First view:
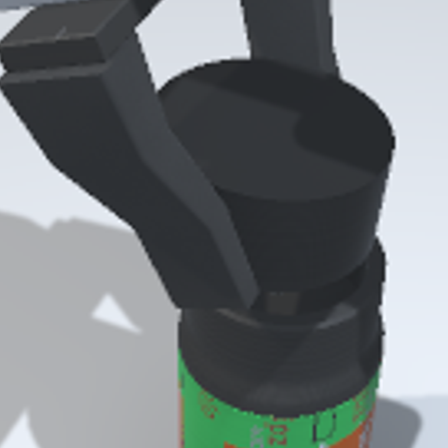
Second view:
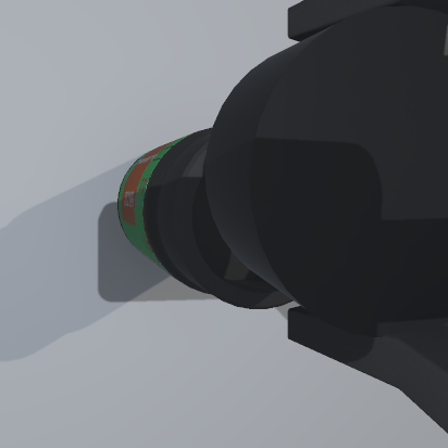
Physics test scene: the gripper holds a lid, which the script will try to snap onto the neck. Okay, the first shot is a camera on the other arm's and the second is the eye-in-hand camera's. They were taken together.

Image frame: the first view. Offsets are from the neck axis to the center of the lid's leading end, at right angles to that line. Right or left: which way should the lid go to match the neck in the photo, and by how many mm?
Right, 6.9 mm
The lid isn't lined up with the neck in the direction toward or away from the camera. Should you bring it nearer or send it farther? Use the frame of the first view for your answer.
Farther
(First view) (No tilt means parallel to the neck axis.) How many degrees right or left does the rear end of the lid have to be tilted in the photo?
5° left.
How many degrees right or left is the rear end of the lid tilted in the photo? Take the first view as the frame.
5° right.
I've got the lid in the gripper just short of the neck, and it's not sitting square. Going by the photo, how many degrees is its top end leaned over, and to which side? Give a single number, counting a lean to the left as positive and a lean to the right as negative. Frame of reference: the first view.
-5°
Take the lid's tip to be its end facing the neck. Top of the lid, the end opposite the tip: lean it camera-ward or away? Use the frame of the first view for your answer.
Camera-ward
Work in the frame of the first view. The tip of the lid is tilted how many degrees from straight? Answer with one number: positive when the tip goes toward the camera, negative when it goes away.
+3°
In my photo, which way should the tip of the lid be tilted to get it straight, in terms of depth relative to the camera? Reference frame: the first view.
Away from the camera
